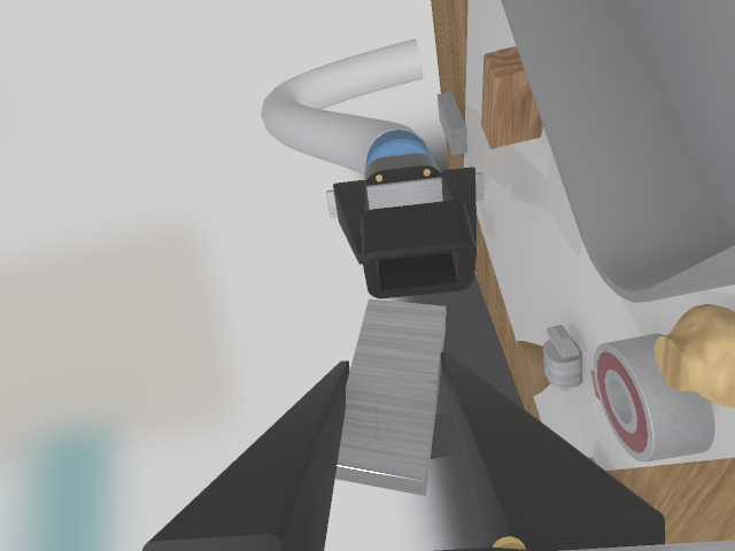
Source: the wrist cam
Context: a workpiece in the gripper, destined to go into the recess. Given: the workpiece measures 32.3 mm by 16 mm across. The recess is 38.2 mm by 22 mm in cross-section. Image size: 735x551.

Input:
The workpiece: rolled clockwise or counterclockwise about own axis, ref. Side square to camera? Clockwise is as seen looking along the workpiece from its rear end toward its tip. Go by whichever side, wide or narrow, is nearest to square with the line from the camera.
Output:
Counterclockwise
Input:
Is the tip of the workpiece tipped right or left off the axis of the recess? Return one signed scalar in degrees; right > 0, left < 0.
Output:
13.8
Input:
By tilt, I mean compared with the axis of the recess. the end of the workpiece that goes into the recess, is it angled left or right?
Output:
right
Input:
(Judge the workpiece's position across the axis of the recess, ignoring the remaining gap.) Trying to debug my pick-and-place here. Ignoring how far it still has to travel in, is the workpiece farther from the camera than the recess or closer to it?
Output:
Closer
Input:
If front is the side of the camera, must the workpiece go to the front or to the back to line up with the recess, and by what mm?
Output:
To the back, 5.4 mm.
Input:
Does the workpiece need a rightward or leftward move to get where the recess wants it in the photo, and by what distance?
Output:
Rightward, 6.9 mm
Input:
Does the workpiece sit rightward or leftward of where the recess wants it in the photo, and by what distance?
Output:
Leftward, 6.9 mm
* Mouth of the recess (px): (417, 272)
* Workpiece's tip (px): (407, 313)
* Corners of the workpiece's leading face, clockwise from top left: (368, 298), (446, 305), (445, 328), (372, 320)
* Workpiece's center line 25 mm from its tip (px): (398, 365)
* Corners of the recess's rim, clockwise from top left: (375, 260), (459, 251), (457, 282), (380, 290)
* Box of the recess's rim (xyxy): [375, 251, 459, 290]
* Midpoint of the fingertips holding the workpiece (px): (394, 363)
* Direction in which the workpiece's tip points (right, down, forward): [0.21, -0.76, 0.62]
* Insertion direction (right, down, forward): [-0.03, -0.75, 0.66]
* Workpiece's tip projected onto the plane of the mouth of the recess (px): (402, 266)
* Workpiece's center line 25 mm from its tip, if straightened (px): (413, 365)
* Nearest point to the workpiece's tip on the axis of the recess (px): (424, 318)
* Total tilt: 13.8°
